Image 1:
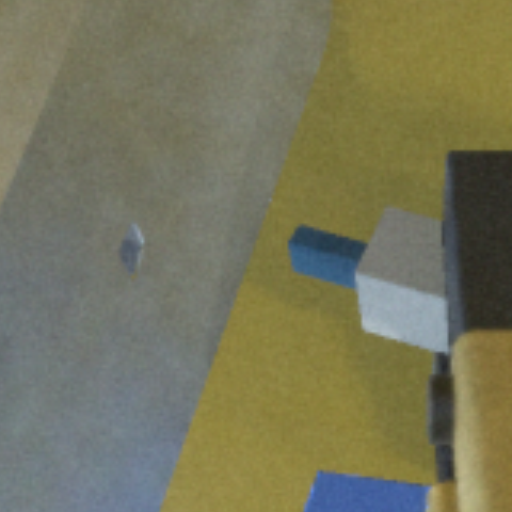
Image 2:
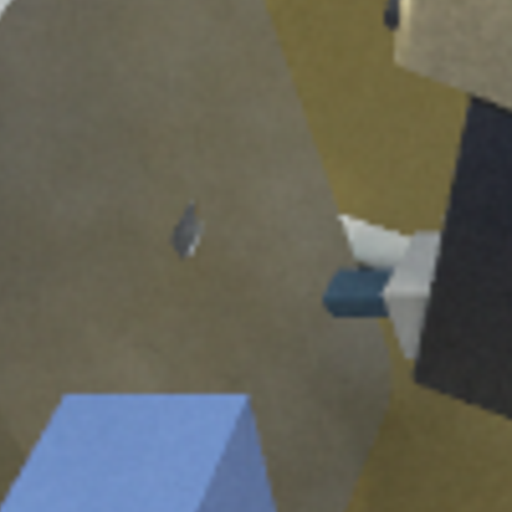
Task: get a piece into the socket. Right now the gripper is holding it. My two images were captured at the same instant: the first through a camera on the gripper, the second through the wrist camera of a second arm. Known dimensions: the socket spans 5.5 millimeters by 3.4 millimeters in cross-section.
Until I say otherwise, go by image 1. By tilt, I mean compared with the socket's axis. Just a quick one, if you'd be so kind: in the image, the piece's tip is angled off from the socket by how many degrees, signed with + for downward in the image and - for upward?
-4°
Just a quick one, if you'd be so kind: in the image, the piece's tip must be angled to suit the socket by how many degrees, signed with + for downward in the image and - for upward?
+4°
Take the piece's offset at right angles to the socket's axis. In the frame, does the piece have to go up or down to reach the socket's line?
It has to go down in the frame.
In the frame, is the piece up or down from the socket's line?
It's up from the line in the frame.
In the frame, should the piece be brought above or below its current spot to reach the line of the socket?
Below
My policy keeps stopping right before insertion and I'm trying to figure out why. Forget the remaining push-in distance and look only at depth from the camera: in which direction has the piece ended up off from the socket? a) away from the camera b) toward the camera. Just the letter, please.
a
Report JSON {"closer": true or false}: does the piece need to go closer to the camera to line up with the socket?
{"closer": true}
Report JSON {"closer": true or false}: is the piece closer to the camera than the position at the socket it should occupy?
{"closer": false}
